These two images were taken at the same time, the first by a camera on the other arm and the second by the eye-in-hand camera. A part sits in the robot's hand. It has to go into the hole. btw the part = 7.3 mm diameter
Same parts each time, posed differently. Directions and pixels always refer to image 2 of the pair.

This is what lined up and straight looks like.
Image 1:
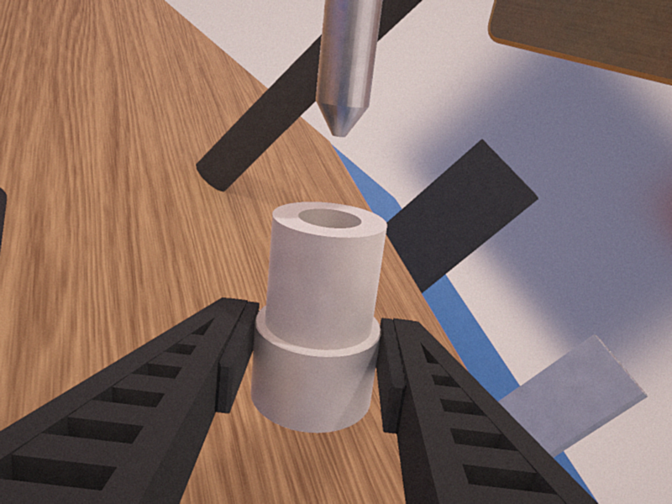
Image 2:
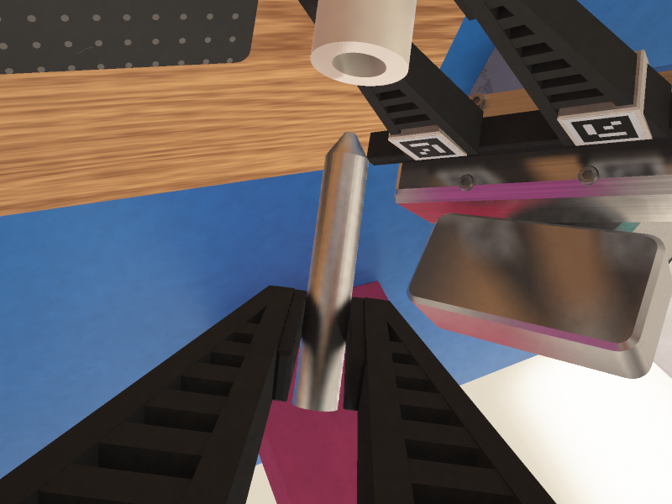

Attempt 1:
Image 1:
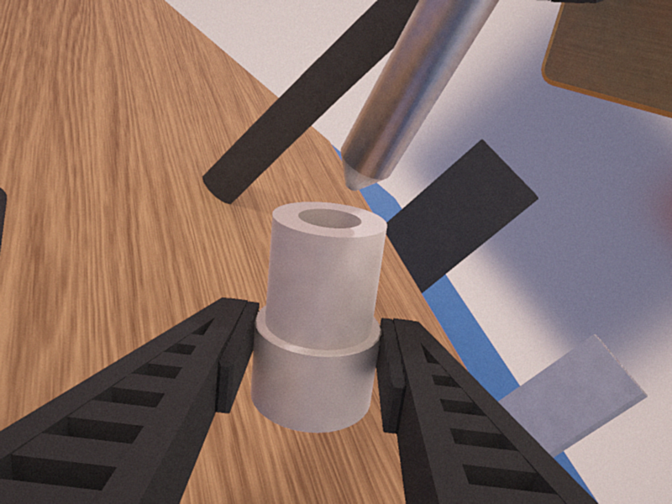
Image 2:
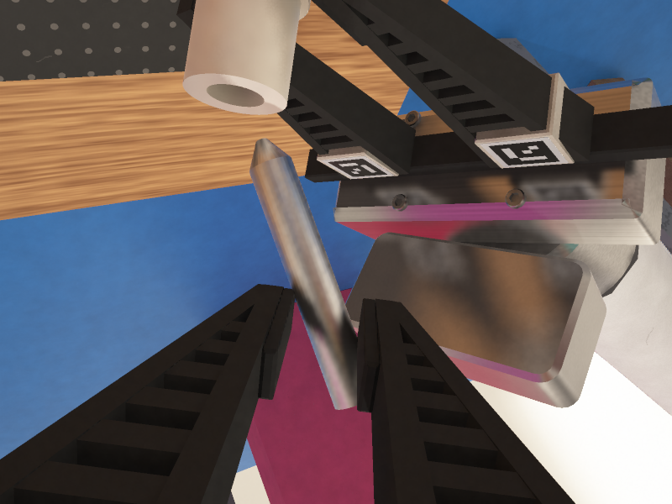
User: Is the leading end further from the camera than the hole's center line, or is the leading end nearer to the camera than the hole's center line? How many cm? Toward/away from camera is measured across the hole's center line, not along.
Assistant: further, 0.11 cm

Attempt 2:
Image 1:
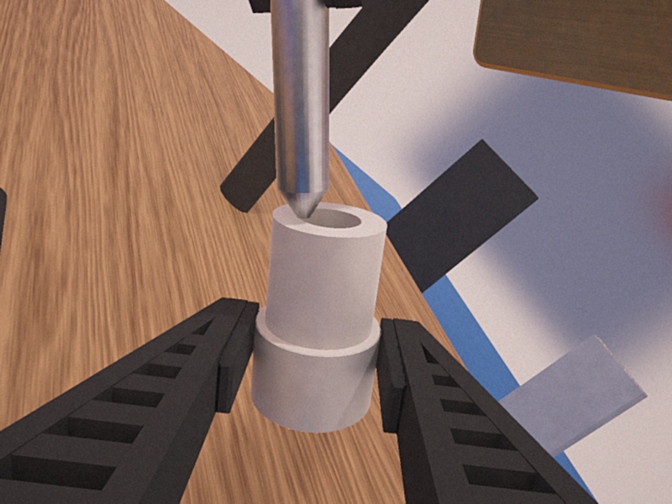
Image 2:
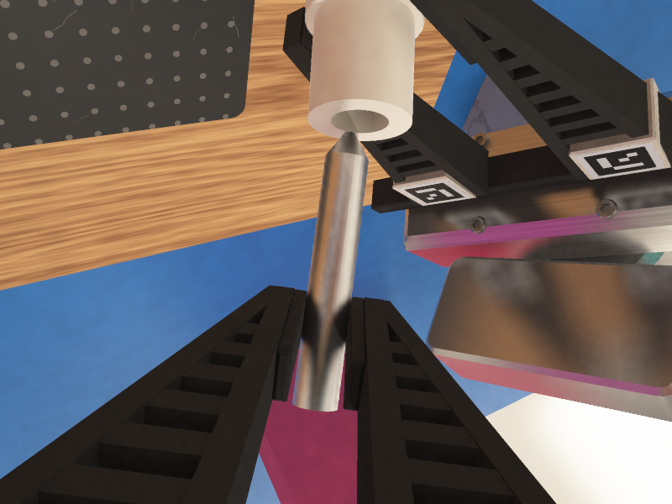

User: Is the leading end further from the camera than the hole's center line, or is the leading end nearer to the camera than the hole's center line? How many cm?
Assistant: further, 0.41 cm

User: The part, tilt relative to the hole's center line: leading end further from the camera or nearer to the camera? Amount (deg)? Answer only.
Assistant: nearer, 4°

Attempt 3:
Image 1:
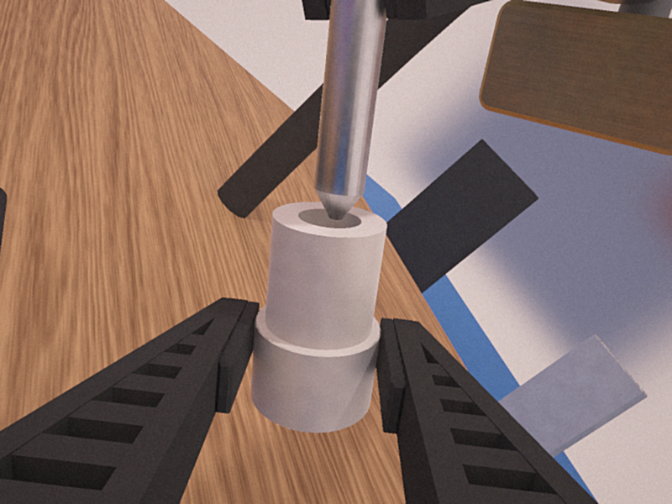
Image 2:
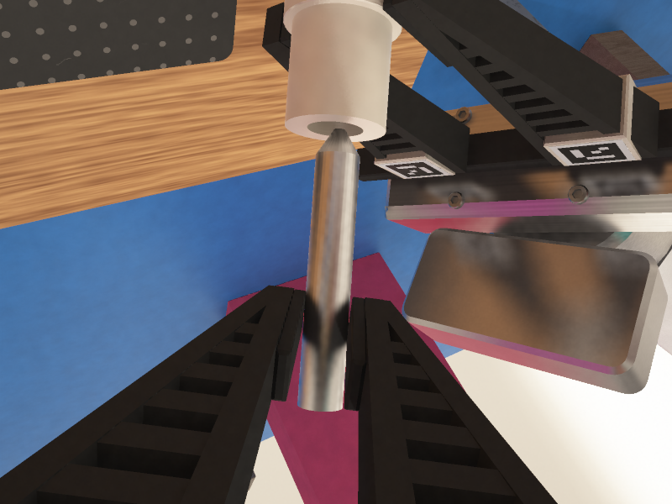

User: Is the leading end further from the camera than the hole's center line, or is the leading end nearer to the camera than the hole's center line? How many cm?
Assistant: nearer, 0.04 cm

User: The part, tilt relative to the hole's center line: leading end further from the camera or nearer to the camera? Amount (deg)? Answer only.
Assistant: 0°
